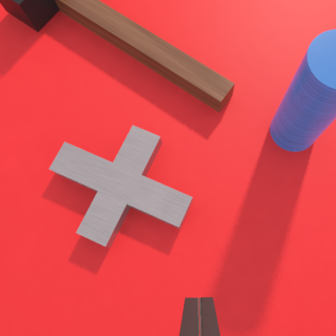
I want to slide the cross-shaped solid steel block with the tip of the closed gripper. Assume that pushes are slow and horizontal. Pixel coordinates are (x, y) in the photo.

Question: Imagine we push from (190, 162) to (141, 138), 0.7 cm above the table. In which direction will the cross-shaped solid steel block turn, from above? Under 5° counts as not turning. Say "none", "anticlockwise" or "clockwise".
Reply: anticlockwise
